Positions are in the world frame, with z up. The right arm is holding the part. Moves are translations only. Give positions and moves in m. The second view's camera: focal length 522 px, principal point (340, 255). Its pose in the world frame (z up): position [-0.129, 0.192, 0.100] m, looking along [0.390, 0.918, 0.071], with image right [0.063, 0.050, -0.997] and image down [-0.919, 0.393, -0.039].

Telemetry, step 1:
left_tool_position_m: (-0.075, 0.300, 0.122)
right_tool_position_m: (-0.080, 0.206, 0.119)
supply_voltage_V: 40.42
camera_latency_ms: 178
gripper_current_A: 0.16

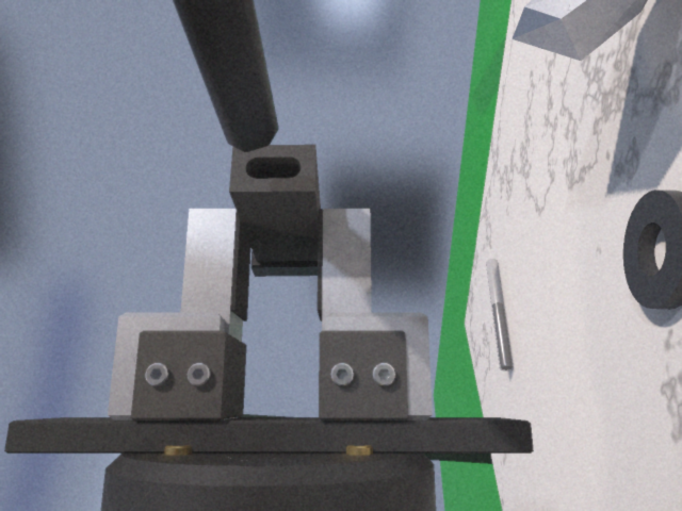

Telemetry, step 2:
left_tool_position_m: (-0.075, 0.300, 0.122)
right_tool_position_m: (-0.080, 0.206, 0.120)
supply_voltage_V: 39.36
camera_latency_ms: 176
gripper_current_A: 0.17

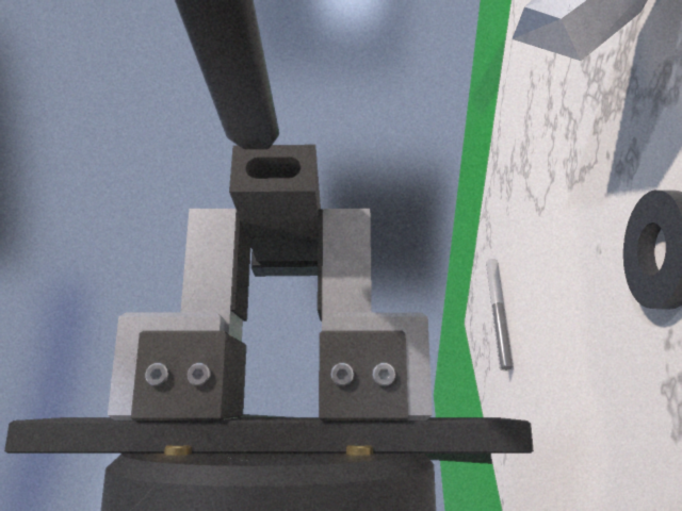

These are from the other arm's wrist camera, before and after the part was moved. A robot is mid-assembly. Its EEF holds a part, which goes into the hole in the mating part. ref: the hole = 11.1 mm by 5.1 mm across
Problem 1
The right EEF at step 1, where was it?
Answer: (-0.080, 0.206, 0.119)
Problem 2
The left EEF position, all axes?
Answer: (-0.075, 0.300, 0.122)
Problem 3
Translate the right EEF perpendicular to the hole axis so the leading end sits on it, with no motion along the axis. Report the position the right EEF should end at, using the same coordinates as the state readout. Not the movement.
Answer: (-0.079, 0.206, 0.118)
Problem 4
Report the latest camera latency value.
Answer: 176 ms
